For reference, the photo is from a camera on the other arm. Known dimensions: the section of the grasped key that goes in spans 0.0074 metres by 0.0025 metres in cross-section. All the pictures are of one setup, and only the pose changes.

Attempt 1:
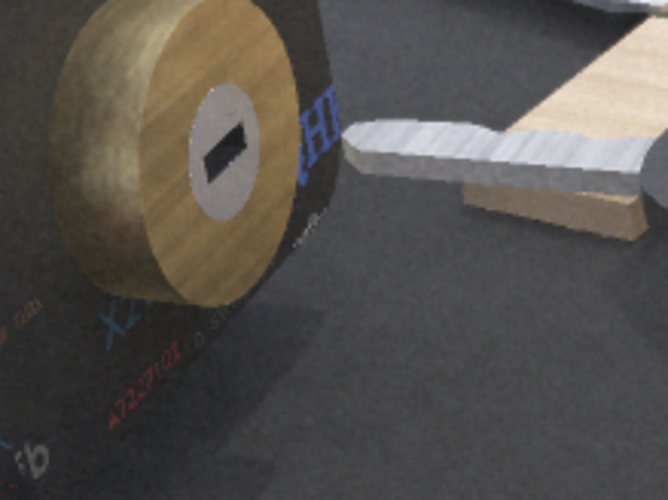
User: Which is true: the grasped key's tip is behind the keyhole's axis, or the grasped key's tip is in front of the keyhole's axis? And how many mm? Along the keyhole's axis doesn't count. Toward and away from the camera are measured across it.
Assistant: 3.1 mm behind

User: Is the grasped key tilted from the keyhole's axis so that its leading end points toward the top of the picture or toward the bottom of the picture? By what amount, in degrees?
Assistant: 0°
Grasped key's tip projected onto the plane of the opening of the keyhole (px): [242, 133]

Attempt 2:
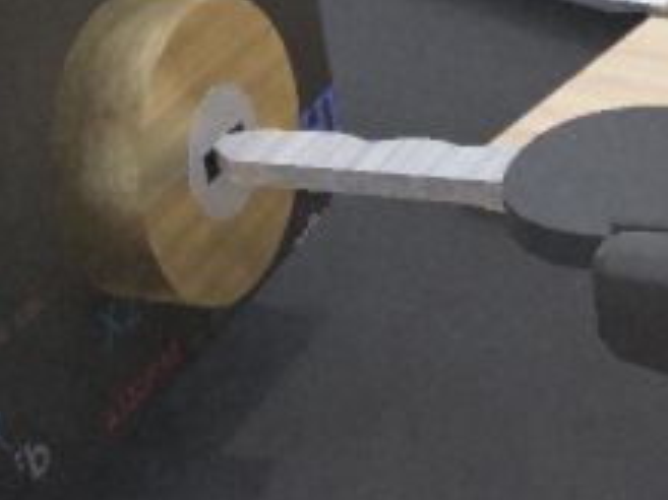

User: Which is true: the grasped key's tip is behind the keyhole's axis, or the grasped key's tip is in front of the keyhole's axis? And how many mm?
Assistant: 2.0 mm in front

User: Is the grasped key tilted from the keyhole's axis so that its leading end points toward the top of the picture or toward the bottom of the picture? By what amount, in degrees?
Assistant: 0°
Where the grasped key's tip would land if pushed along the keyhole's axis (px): [214, 150]

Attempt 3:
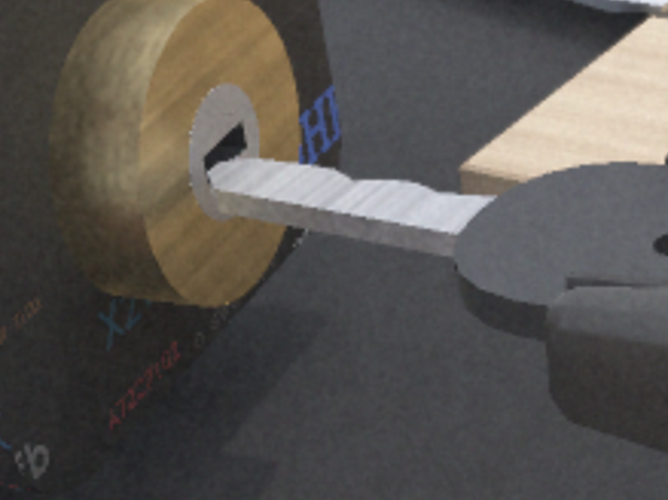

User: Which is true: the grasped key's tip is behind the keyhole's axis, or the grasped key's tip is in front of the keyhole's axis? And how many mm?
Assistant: 3.7 mm in front

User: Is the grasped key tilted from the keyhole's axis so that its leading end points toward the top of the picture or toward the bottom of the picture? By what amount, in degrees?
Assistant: 4° up
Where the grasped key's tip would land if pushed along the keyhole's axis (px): [203, 176]

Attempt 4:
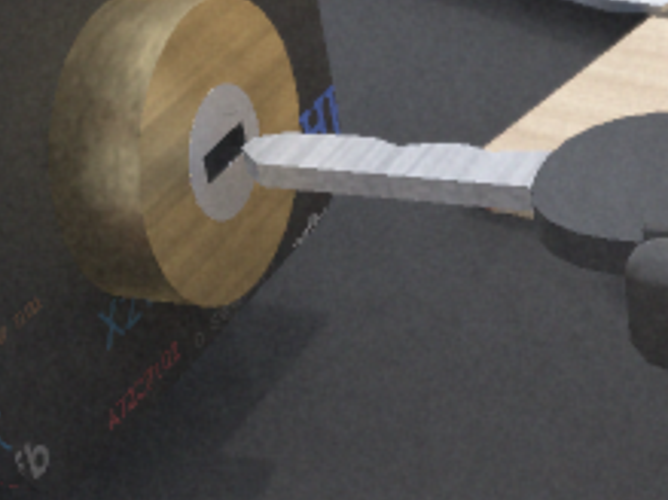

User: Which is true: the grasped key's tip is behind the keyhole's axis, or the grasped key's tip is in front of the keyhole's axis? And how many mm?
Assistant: 0.0 mm

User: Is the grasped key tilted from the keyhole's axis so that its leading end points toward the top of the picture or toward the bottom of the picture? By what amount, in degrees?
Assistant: 0°
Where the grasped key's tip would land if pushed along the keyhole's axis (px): [225, 152]

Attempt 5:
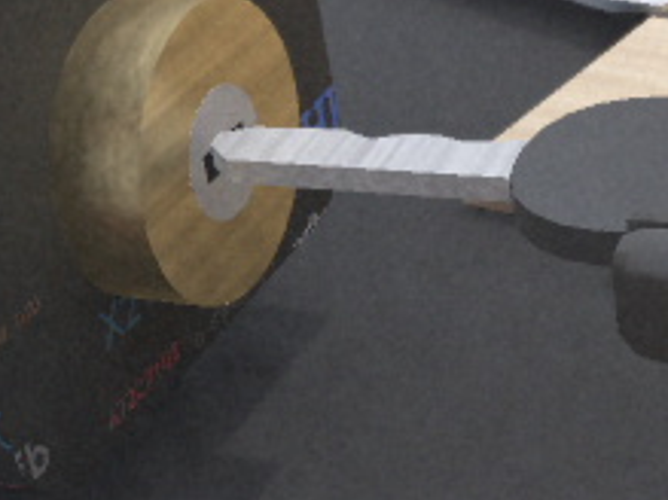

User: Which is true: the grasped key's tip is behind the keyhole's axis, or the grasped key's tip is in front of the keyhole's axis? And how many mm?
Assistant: 4.0 mm in front

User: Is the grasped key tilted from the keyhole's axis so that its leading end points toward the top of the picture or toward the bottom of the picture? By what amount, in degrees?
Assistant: 1° down
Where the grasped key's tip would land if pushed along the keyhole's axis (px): [203, 148]

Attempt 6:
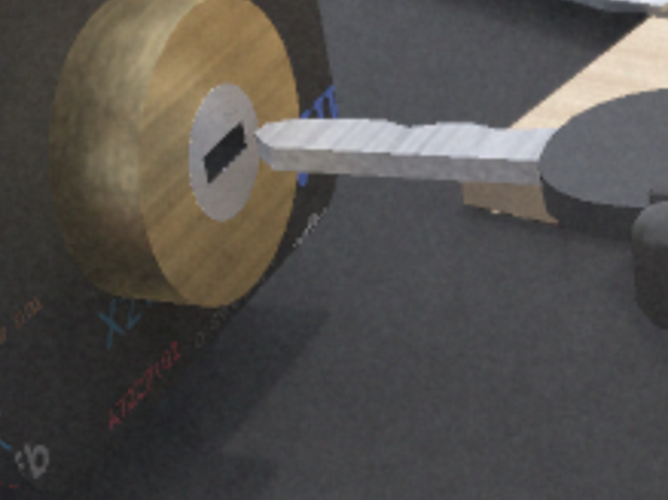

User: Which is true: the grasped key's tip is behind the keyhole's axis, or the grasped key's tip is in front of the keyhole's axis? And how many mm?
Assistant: 3.2 mm behind

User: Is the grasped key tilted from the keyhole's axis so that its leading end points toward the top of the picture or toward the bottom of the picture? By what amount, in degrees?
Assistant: 2° down
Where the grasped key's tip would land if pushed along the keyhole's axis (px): [242, 138]

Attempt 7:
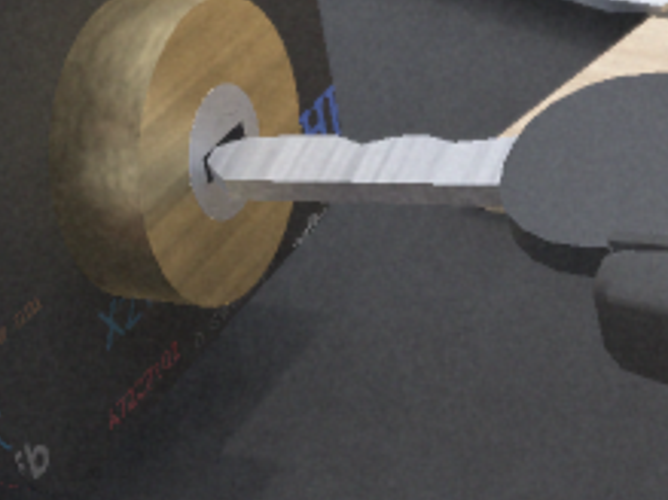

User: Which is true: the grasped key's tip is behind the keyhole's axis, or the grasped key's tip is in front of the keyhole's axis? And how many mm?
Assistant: 2.1 mm in front

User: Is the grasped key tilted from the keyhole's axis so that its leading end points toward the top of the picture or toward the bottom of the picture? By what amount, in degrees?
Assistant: 4° down
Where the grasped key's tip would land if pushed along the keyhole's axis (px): [212, 164]
